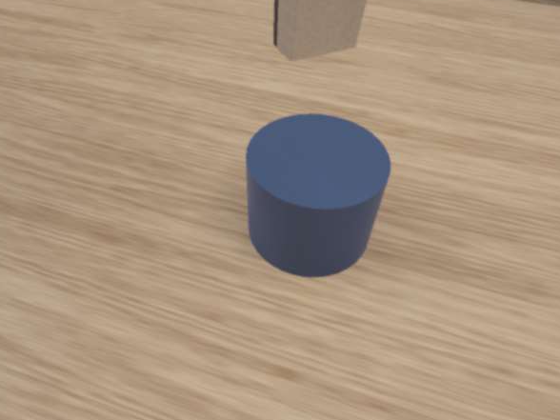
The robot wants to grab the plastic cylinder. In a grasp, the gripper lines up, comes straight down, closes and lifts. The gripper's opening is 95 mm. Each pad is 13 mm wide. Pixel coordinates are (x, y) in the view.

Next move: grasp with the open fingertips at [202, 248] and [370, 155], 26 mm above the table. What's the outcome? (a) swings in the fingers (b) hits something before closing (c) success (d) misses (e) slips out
c
